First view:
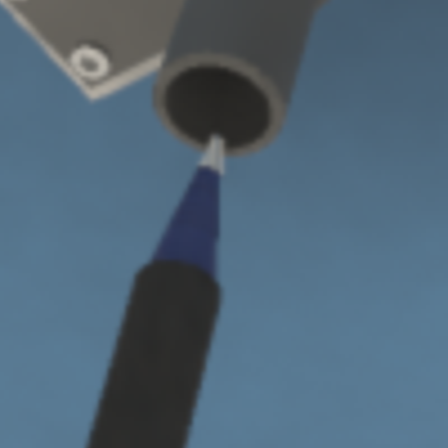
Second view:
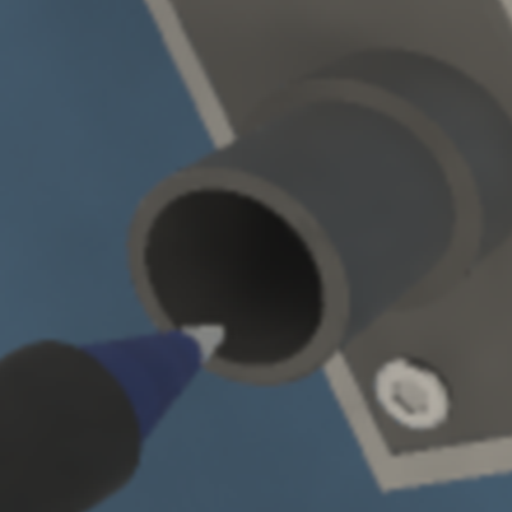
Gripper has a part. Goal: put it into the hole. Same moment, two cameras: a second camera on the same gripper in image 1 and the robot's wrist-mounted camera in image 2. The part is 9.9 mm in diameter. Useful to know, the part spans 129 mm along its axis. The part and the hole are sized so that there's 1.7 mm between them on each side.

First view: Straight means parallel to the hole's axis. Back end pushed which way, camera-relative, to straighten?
Toward the camera.
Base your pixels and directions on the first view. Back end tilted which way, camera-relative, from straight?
Away from the camera.
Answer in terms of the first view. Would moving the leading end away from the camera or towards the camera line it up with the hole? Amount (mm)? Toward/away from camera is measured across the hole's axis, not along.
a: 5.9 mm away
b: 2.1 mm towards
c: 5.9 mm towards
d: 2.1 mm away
d
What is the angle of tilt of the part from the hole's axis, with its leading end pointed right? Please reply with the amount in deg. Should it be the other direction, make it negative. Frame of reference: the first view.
-2
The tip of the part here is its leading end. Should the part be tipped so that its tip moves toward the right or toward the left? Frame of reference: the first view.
Its tip should move toward the right.
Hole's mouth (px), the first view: [217, 108]
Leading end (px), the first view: [217, 139]
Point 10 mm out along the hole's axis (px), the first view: [199, 163]
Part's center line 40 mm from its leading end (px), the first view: [143, 418]
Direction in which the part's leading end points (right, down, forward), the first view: [0.21, -0.74, 0.64]
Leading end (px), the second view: [217, 331]
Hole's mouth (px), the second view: [231, 276]
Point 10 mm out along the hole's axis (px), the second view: [184, 309]
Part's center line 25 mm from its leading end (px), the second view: [51, 427]
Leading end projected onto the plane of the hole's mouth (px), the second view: [251, 306]
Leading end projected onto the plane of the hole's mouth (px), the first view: [230, 98]
